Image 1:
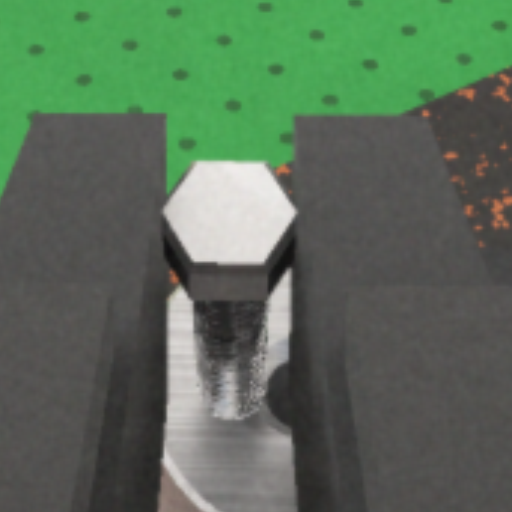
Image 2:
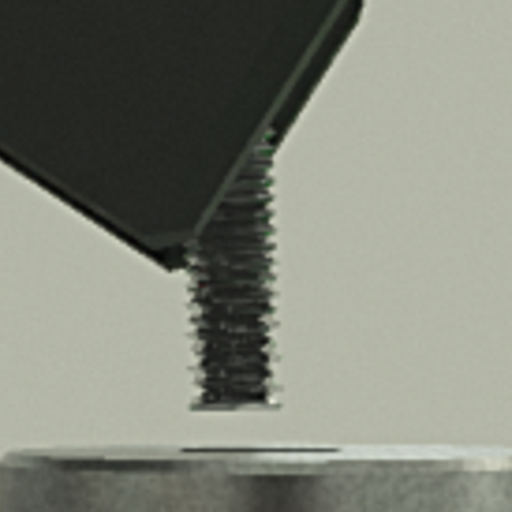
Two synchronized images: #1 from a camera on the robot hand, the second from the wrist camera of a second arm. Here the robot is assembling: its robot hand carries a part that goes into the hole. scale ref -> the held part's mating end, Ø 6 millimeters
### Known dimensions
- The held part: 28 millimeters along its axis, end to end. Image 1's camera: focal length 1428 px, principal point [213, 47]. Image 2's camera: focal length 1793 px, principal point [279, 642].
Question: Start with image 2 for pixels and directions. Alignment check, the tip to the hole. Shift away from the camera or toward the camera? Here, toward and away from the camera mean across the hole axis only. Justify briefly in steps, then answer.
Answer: Image 2: tip at [236, 410], hole at [260, 450]
Image 1: tip at [231, 388], hole at [306, 386]
Let g be the gap along the axis, d the offset away from image 2's camera, and s the offset to the right in image 2
s ≈ -1.4 mm
In image 2 it looks 2.5 mm out along the axis: 1.0 g + 0.03 d = 2.5
In image 1 it looks -6.3 mm across the axis (right is positive): -0.99 d - 0.12 s = -6.3
Solving: g = 2.3 mm, d = 6.5 mm
=> toward
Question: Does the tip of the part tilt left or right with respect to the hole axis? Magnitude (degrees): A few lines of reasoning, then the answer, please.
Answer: Tip at [236, 410]
10 mm back along its center line: [229, 244]
If it were straight, that would be at [235, 244]
The difference has a component of 5.9 px left
At about 16.43 px/mm, that's 5.9 / 16.43 = 0.4 mm
Its back end leans asin(0.4 / 10) = 2° that way, so its tip points right
=> 2° right
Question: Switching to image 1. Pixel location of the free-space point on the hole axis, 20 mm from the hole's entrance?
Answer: [317, 263]
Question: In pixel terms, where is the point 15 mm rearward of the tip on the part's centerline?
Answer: [230, 303]
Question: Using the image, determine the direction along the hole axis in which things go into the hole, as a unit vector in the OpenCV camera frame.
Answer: [0.01, 0.65, 0.76]
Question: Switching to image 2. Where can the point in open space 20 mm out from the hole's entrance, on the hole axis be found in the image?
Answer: [260, 95]
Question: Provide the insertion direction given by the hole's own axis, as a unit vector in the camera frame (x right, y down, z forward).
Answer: [0.00, 0.99, 0.14]
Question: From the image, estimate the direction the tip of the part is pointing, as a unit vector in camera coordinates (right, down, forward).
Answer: [0.04, 0.99, 0.13]
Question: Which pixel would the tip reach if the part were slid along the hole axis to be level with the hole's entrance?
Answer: [236, 446]
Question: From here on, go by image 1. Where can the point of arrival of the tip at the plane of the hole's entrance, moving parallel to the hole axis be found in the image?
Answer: [231, 400]
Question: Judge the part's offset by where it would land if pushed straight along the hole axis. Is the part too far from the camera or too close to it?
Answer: Too close to the camera, by 1.9 mm.
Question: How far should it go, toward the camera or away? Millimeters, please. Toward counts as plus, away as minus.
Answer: -1.9 mm
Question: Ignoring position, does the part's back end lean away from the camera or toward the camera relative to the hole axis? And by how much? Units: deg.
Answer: 2° toward
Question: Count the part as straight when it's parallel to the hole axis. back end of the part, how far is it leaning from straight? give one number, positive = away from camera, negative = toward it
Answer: -2°
